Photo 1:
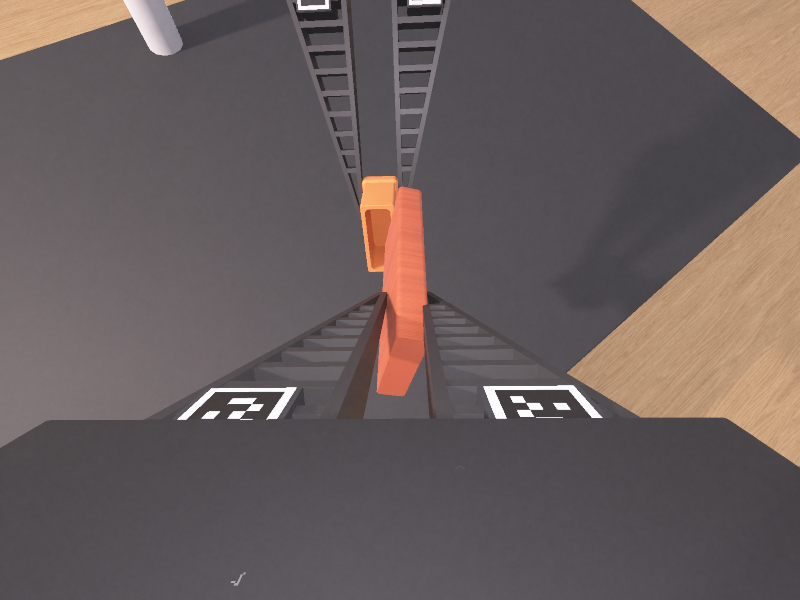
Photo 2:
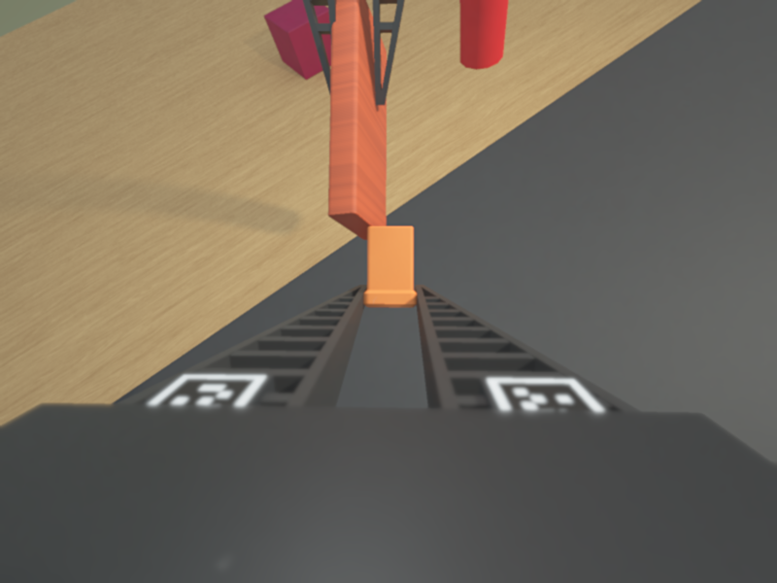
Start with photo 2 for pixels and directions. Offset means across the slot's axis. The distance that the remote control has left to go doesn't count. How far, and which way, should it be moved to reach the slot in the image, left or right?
14.5 mm right

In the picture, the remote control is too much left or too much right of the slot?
Too much left

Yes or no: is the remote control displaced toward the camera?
Yes

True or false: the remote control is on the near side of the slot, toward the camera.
True

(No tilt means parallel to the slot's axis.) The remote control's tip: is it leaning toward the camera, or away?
toward

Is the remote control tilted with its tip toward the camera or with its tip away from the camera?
It's tilted 3.0° with its tip toward the camera.
